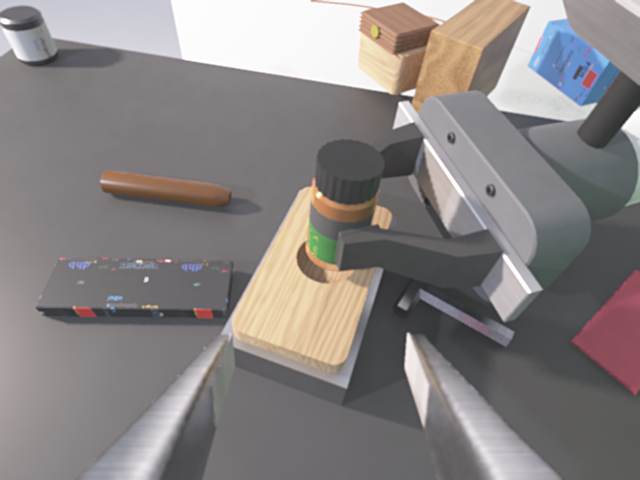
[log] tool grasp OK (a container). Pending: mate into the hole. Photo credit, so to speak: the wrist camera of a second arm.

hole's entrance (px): [326, 258]
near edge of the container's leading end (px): [332, 270]
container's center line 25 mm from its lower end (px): [341, 213]
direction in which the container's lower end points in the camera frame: [-0.09, 0.67, 0.74]
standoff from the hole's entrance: 4.8 mm
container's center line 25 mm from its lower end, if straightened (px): [340, 215]
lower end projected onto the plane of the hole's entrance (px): [333, 257]
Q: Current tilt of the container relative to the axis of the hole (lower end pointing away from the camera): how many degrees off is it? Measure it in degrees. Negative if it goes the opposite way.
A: -3.5
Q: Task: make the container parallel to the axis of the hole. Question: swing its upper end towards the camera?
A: yes
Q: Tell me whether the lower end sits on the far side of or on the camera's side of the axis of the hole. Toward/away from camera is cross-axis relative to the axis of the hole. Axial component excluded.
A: far side
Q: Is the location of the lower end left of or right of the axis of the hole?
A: right
